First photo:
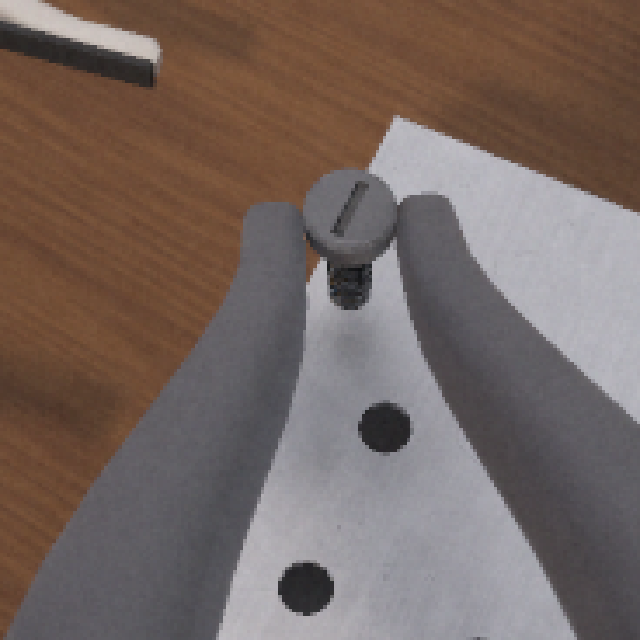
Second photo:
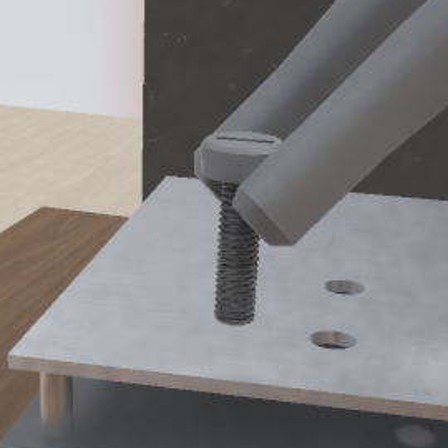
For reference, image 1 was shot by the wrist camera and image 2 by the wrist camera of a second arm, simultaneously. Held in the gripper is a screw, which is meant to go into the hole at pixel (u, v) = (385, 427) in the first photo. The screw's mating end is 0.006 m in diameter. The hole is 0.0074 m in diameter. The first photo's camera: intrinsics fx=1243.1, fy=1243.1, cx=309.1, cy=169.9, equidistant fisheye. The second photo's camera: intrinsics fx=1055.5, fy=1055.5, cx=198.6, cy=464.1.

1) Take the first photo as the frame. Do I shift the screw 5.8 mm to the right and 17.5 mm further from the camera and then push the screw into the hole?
Not yet. That move goes the wrong way. Move the screw 5.8 mm to the right and 17.5 mm nearer to the camera. Then slide it straight in.
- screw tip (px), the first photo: (349, 291)
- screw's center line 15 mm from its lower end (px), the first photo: (349, 245)
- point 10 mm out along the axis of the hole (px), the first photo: (387, 405)
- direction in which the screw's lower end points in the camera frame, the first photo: [0.03, 0.48, 0.88]
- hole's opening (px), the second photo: (332, 339)
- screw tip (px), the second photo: (234, 318)
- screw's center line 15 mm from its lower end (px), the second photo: (240, 216)
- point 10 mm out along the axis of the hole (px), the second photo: (339, 278)
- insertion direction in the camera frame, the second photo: [-0.04, 0.87, 0.49]
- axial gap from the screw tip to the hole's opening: 6.5 mm
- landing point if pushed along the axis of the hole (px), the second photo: (231, 359)
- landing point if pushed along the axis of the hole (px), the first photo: (349, 308)
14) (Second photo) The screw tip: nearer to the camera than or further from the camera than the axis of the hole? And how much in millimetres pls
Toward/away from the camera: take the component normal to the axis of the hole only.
10.8 mm nearer
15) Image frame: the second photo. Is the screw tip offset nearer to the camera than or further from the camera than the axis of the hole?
nearer
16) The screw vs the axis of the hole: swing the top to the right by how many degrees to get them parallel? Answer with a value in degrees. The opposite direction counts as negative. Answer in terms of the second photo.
0
